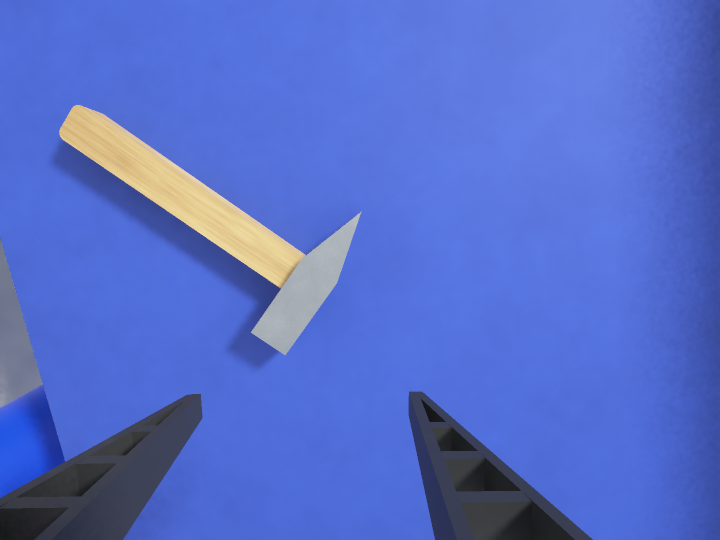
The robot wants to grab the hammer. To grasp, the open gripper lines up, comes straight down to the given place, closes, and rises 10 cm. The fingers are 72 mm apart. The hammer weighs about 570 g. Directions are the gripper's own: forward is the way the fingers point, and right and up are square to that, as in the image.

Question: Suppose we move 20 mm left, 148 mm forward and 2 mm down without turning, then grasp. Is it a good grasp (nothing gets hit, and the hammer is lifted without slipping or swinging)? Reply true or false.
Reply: false
